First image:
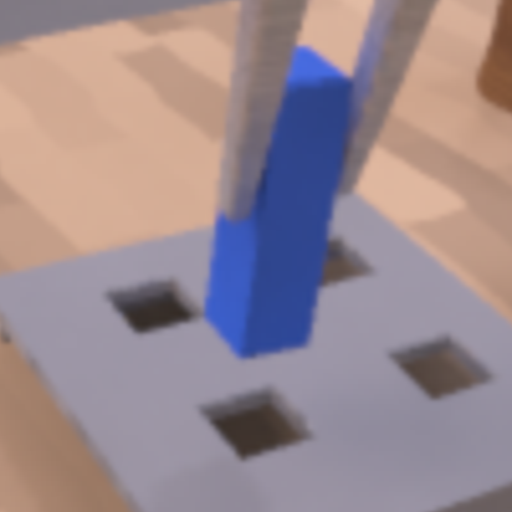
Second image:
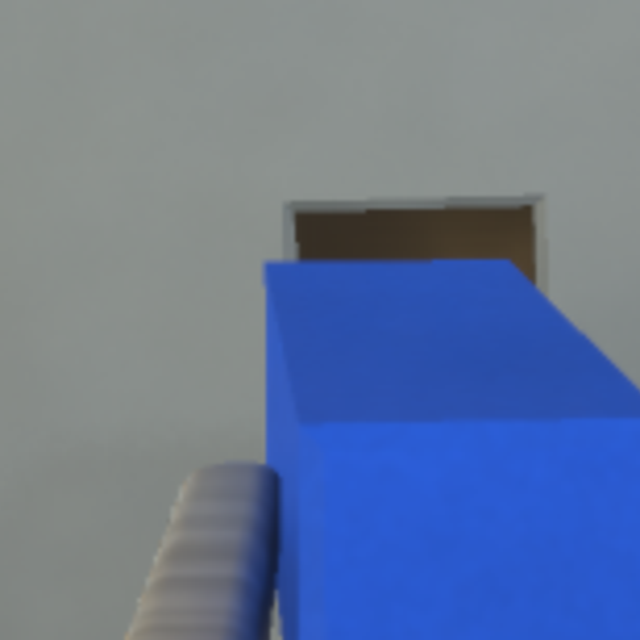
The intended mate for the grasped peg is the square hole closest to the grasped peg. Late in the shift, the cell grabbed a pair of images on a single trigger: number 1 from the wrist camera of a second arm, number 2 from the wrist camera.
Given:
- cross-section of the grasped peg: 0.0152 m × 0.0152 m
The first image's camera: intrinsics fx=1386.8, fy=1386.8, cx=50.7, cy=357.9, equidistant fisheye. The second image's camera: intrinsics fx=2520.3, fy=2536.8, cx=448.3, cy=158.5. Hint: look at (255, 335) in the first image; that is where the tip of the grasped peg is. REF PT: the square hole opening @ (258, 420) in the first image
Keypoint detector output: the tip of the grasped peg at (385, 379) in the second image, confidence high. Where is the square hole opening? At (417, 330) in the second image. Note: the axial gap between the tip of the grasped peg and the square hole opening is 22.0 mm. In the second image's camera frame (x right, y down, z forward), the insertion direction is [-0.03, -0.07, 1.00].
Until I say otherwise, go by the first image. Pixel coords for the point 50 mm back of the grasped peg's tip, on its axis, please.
(290, 99)
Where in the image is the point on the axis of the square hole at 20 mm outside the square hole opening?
(265, 340)
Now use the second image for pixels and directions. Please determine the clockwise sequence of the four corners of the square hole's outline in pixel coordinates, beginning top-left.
(293, 213), (535, 206), (540, 447), (300, 454)
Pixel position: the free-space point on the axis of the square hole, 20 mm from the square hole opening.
(423, 375)
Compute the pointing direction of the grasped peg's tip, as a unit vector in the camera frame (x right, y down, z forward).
[-0.10, -0.08, 0.99]
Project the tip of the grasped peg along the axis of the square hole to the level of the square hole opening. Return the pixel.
(383, 330)
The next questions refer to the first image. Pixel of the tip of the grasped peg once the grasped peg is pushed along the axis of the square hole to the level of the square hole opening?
(247, 423)
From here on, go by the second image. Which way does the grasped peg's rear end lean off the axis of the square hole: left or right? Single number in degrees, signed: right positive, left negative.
4
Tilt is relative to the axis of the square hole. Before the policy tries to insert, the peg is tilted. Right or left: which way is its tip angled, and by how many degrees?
Left, 4 degrees
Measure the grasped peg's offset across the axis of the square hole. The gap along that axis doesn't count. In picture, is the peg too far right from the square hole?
No
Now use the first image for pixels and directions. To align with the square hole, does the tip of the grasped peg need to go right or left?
Right
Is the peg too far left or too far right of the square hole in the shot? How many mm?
Left, 2.1 mm
